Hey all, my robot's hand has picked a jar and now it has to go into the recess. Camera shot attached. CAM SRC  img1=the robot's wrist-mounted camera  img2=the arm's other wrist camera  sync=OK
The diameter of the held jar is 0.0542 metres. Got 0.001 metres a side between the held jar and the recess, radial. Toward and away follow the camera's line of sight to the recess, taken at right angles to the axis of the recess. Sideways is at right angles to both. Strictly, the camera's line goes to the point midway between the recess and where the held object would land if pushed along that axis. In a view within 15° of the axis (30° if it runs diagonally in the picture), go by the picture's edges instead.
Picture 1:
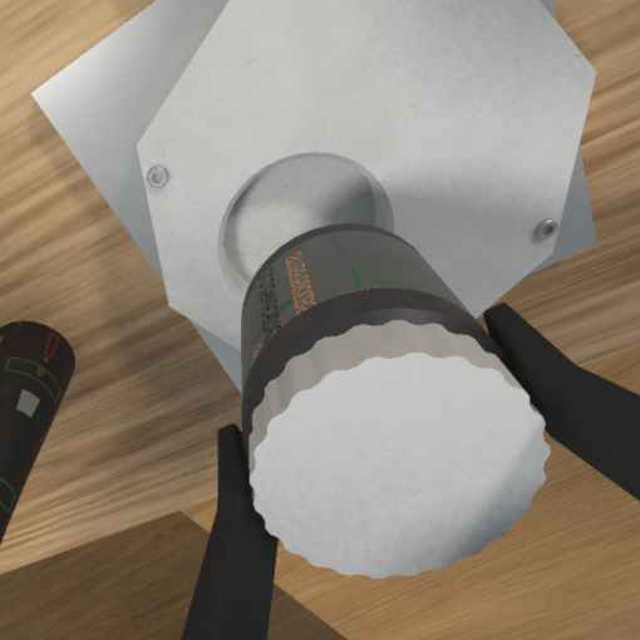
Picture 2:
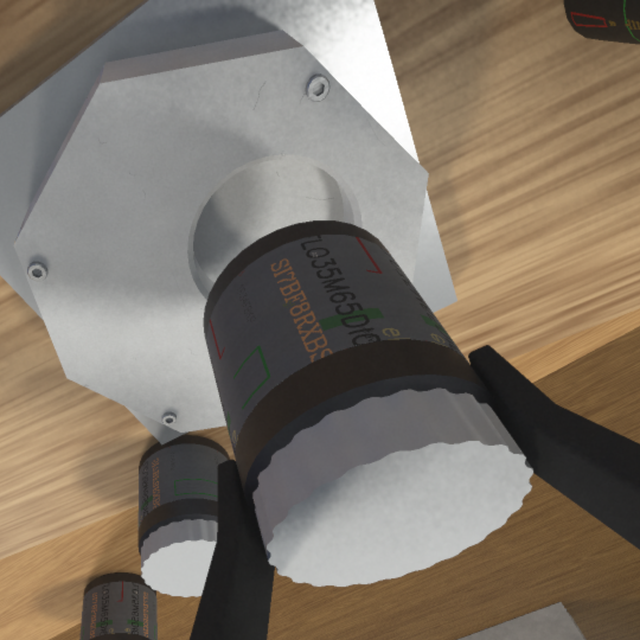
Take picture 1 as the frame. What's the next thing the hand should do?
Tilt the jar's back end 7° further from the camera, pivoting on its leading end. Shift the jar 4 mm nearer to the camera. Then guide it straight in.
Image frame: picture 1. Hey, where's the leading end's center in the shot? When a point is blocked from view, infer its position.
[336, 317]
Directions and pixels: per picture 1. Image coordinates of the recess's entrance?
[305, 244]
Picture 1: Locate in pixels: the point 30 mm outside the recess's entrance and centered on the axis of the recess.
[321, 283]
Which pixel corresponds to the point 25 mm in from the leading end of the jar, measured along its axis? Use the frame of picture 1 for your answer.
[351, 359]
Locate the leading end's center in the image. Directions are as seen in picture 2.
[297, 308]
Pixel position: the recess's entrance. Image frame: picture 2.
[274, 248]
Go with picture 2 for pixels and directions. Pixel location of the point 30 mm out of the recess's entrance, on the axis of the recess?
[292, 292]
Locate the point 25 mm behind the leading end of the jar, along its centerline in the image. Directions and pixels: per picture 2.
[325, 369]
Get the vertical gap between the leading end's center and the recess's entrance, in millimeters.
45
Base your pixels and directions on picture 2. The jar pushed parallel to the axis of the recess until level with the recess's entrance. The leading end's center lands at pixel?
[269, 239]
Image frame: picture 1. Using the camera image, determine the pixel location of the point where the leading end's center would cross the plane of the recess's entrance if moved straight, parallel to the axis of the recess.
[309, 252]
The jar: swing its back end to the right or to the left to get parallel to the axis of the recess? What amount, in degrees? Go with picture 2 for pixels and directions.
1° left
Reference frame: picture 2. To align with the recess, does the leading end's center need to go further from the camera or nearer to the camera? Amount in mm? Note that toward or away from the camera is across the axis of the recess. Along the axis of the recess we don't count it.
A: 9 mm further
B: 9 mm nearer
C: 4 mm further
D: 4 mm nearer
C
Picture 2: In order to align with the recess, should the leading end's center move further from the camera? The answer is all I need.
yes
